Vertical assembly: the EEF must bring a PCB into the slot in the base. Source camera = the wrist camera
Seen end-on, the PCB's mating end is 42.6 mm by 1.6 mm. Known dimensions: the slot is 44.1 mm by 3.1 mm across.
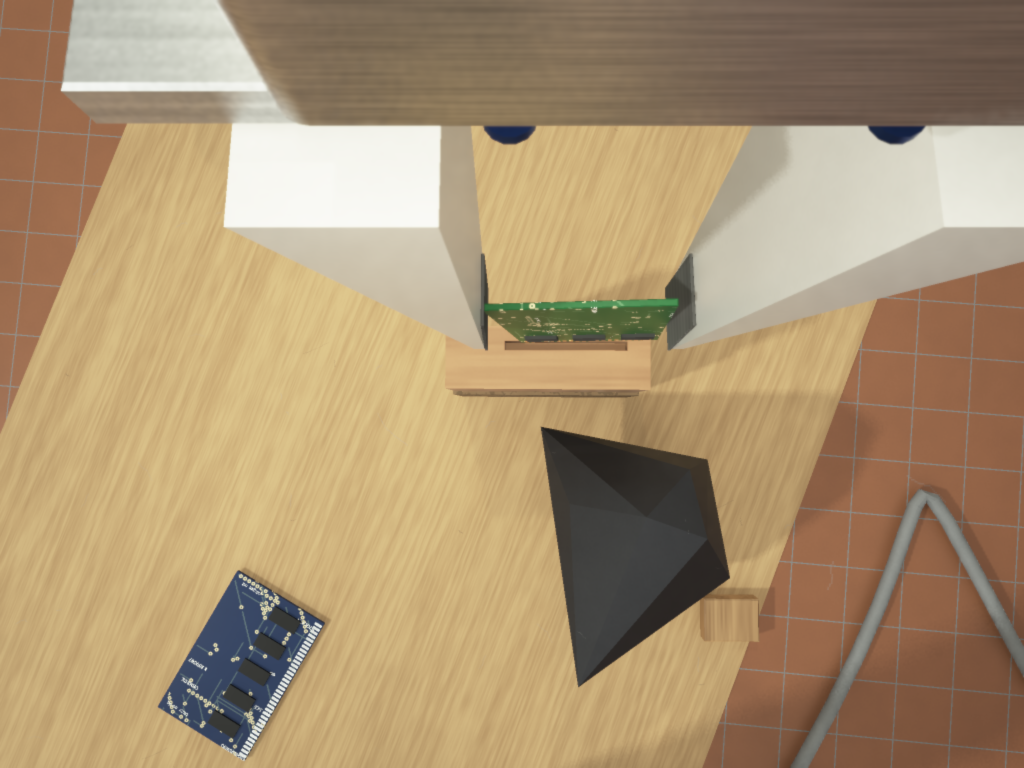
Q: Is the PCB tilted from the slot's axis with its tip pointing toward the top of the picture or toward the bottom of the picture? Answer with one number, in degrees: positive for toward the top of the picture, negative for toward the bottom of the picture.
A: 0
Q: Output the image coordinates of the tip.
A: x=588, y=338
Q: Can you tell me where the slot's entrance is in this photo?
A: x=566, y=345
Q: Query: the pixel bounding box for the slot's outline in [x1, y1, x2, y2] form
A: [504, 341, 627, 350]
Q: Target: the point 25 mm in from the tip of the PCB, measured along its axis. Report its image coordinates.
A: x=585, y=328
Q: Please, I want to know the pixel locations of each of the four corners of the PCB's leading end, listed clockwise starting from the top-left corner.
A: x=522, y=337, x=656, y=334, x=656, y=340, x=522, y=342
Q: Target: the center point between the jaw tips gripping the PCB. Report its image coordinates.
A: x=577, y=319
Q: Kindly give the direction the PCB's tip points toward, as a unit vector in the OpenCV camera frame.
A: [0.15, 0.05, 0.99]
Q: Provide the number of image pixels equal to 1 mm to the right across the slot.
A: 2.8
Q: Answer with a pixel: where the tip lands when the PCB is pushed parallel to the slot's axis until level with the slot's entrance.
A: x=581, y=347
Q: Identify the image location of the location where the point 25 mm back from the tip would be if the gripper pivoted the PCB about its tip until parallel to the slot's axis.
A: x=595, y=328
